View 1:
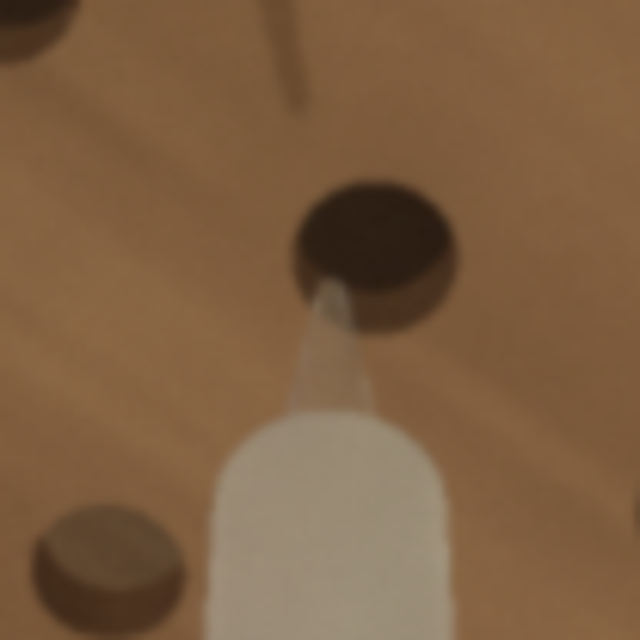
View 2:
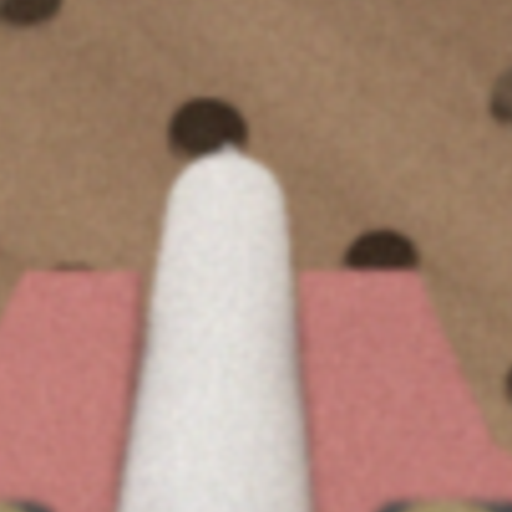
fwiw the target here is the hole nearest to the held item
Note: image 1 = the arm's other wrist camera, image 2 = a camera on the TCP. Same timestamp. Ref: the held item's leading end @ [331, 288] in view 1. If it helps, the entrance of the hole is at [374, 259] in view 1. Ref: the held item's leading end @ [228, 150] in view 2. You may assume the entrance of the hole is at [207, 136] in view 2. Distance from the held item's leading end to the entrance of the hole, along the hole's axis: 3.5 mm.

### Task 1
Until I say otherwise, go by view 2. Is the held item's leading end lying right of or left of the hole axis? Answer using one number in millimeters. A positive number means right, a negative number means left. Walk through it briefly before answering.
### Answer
Tip at [228, 150], hole at [207, 136]
Gap along the axis ≈ 3.5 mm
Pushed straight in, it lands at [228, 137]
Its miss has a component of 21.5 px right
Scale that way ≈ 10.6 px/mm
Offset = 21.5 / 10.6 = 2.0 mm
So: 2.0

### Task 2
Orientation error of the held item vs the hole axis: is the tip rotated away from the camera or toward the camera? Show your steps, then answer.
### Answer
Tip at [228, 150]
50 mm back along its center line: [220, 380]
If it were straight, that would be at [222, 447]
The difference has a component of 64.4 px toward the camera
At about 14.74 px/mm, that's 64.4 / 14.74 = 4.4 mm
Its rear end leans asin(4.4 / 50) = 5° that way, so its tip points away from the camera
So: Away

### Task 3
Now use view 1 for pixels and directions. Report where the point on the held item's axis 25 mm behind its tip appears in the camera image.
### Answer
[329, 605]

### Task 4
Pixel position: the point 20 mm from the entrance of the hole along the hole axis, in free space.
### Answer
[378, 455]

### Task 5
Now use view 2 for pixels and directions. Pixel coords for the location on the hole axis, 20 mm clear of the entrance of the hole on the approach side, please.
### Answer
[202, 221]

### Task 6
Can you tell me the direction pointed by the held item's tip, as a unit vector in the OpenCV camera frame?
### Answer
[0.00, -0.32, 0.95]

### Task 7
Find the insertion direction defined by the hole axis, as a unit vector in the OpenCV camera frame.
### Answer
[0.00, -0.40, 0.91]

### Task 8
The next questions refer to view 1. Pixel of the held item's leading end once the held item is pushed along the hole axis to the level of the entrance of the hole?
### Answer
[331, 257]
